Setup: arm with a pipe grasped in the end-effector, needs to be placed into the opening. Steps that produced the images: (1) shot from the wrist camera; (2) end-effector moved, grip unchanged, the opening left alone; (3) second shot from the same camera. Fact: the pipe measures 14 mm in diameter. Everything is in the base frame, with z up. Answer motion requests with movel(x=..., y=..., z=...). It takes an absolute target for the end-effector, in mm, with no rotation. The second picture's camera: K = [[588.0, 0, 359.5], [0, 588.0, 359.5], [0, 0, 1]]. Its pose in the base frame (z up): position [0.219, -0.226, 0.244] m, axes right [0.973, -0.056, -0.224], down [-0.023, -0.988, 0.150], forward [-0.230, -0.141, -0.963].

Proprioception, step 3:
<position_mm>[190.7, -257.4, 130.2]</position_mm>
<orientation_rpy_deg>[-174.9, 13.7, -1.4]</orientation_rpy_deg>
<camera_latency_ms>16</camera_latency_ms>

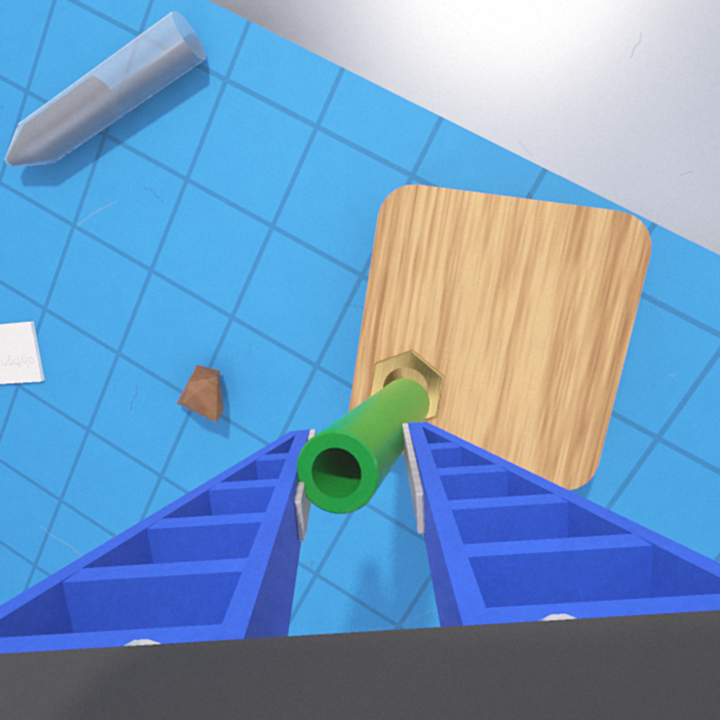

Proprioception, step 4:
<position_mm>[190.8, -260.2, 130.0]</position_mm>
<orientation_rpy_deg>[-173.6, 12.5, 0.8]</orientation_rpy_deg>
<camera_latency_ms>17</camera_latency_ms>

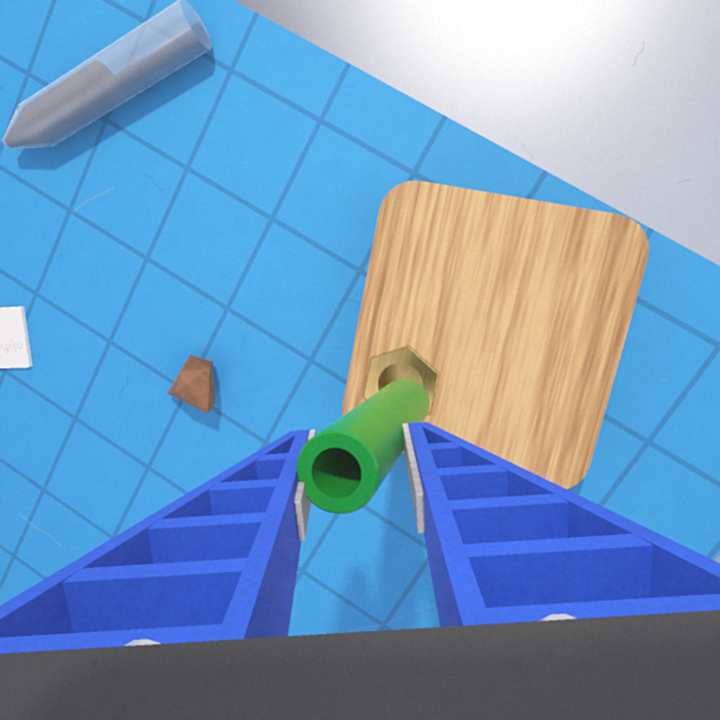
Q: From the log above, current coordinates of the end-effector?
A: [190.8, -260.2, 130.0]
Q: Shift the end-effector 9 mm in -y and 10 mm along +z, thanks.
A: movel(x=190.8, y=-269.2, z=140.0)
